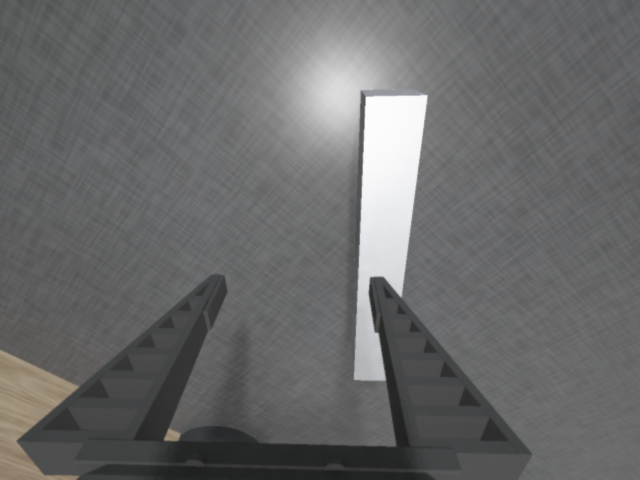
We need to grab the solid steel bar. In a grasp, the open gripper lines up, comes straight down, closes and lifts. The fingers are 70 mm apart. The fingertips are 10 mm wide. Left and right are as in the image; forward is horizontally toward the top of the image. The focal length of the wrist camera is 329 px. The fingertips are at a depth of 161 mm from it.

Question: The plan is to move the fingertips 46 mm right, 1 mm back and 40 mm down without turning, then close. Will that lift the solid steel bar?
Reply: Yes.
